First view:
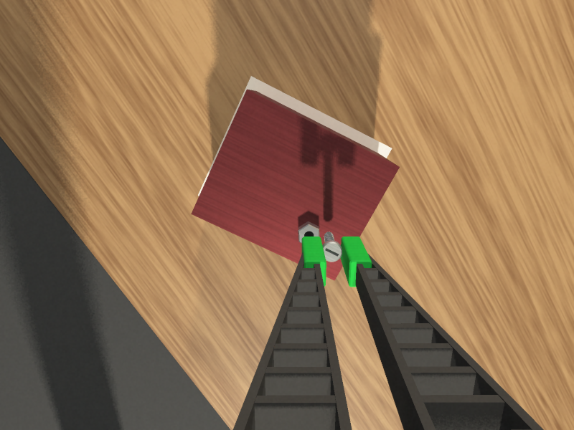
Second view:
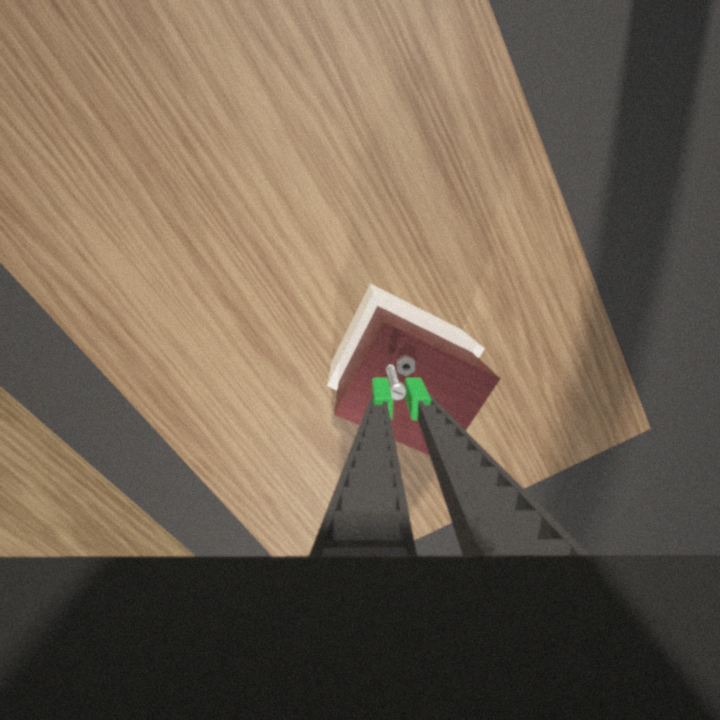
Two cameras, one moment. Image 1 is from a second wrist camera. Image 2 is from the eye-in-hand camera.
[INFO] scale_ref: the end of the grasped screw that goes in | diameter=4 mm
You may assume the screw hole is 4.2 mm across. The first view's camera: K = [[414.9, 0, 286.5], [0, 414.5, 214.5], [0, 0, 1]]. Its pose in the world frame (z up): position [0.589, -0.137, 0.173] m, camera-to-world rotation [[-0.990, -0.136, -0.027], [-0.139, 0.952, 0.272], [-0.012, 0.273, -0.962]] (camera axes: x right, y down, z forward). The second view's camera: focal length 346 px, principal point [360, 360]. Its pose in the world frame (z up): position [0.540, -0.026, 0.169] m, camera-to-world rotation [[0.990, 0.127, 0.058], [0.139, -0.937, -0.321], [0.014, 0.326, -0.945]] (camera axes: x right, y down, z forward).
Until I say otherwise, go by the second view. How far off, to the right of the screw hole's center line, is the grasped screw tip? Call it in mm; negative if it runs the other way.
-7.8
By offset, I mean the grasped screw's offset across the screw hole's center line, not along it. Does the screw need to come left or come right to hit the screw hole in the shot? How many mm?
Right, 7.8 mm
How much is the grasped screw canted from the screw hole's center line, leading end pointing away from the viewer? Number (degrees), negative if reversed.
-6
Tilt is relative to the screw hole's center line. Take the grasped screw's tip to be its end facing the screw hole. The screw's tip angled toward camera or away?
toward
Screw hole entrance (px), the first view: [309, 235]
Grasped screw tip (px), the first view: [328, 236]
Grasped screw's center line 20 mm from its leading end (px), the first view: [331, 248]
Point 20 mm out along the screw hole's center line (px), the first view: [311, 252]
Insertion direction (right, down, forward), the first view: [0.01, -0.27, 0.96]
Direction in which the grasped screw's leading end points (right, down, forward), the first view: [0.05, -0.19, 0.98]
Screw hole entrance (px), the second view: [406, 367]
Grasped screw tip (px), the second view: [390, 368]
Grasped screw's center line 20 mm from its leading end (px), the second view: [396, 387]
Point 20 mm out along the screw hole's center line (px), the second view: [412, 382]
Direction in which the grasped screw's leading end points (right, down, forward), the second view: [-0.05, -0.41, 0.91]
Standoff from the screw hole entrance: 0.9 mm
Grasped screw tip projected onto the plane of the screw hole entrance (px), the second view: [390, 367]
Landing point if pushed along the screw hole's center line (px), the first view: [328, 235]
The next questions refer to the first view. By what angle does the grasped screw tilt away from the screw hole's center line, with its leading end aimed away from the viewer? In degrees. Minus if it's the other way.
5
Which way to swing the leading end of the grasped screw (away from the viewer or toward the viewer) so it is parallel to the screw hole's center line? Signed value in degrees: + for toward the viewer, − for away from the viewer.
5
